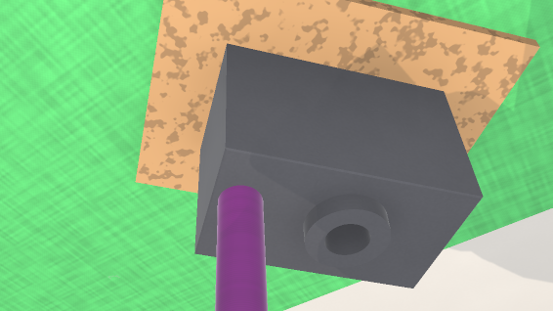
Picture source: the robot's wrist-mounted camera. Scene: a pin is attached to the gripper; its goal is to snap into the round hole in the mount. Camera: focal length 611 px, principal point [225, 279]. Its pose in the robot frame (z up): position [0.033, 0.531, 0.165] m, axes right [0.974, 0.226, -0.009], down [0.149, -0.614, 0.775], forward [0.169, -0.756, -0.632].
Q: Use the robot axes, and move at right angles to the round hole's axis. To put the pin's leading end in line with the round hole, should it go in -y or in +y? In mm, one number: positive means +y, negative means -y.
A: -20
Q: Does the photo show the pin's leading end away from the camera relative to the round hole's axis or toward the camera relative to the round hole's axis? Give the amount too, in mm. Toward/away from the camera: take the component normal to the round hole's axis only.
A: 32 mm toward
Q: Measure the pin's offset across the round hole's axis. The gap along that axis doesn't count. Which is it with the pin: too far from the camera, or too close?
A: Too close to the camera, 32 mm.
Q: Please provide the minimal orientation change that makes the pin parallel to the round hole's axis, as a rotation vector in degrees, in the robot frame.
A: [0, 0, 0]
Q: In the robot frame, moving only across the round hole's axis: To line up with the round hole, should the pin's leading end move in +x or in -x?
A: +x
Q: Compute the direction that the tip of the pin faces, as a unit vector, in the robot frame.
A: [0.00, 0.00, -1.00]
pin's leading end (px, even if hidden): [240, 198]
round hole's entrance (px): [347, 240]
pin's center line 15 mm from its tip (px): [240, 250]
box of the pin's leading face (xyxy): [224, 185, 256, 209]
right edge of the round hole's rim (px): [370, 237]
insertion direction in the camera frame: [0.01, -0.77, 0.63]
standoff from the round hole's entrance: 14 mm
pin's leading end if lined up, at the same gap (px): [354, 281]
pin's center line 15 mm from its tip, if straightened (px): [240, 250]
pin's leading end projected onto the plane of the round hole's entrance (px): [239, 155]
